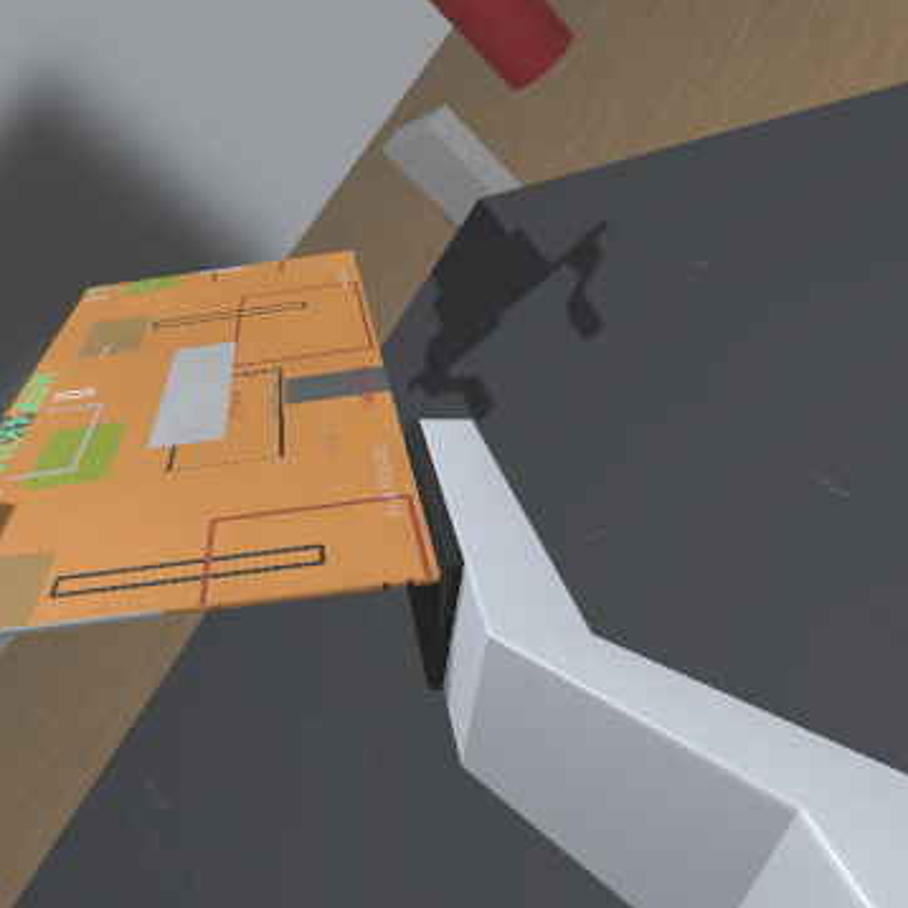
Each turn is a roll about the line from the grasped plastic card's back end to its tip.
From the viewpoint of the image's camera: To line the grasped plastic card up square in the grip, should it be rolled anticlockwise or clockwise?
clockwise
